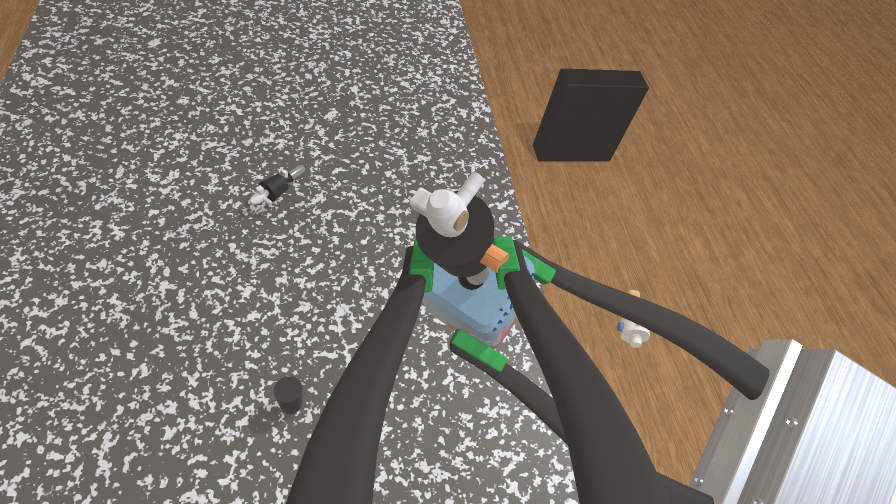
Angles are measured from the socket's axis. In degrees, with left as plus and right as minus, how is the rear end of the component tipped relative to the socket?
+6°

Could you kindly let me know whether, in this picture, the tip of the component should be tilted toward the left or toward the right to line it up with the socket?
The tip should be tilted toward the left.

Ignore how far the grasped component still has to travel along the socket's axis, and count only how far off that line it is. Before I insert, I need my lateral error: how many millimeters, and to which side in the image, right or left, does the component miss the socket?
2.2 mm, right

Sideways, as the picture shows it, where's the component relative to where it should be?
Too far right
